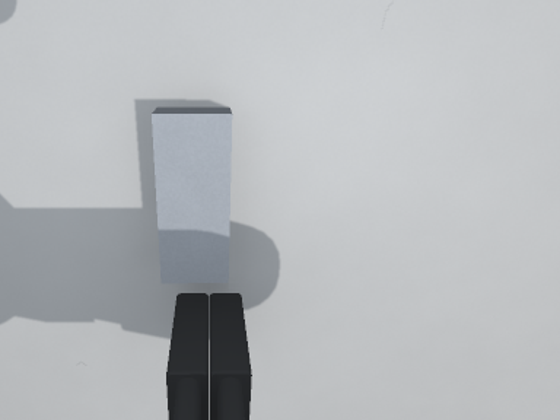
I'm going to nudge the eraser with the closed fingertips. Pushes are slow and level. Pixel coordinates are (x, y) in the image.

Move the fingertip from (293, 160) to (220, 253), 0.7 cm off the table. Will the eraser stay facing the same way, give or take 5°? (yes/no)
no
